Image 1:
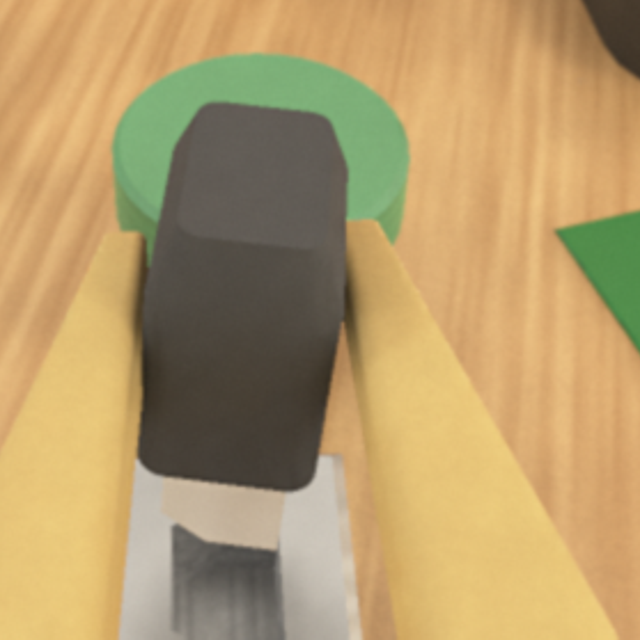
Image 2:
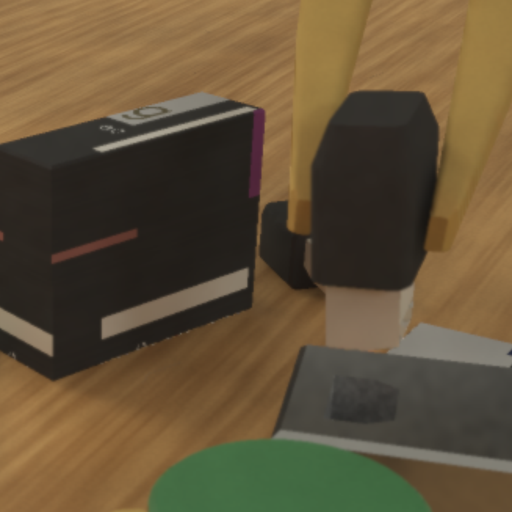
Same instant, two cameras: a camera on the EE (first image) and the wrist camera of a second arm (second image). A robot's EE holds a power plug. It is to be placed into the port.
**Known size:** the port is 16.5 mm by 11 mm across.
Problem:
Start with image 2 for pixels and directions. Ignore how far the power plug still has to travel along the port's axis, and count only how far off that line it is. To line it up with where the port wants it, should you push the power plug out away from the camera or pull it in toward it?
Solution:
Push out
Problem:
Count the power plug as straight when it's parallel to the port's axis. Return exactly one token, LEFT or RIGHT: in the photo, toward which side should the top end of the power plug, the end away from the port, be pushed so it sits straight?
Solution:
RIGHT
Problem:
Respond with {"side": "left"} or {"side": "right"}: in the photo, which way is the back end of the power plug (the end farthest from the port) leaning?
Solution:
{"side": "left"}
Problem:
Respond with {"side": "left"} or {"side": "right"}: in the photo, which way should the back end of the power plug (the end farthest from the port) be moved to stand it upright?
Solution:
{"side": "right"}
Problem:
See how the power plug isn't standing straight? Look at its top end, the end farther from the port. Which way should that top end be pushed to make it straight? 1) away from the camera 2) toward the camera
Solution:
1
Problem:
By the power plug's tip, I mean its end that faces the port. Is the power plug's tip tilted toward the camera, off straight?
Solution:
No.
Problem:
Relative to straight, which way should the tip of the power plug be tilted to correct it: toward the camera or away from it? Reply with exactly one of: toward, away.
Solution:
toward
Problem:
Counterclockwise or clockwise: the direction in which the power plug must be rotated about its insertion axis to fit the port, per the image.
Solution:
counterclockwise
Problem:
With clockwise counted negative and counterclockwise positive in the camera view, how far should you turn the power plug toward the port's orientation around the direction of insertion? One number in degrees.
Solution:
+7°
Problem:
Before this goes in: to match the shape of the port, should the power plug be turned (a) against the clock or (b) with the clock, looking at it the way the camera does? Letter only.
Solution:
a
